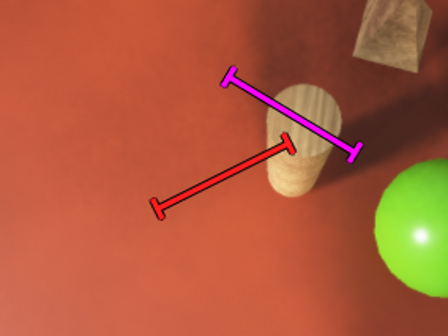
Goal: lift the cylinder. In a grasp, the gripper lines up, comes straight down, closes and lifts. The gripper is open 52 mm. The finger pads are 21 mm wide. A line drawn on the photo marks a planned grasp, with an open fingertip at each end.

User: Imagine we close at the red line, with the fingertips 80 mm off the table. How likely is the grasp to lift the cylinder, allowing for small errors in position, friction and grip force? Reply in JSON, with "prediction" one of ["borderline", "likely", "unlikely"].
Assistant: {"prediction": "unlikely"}
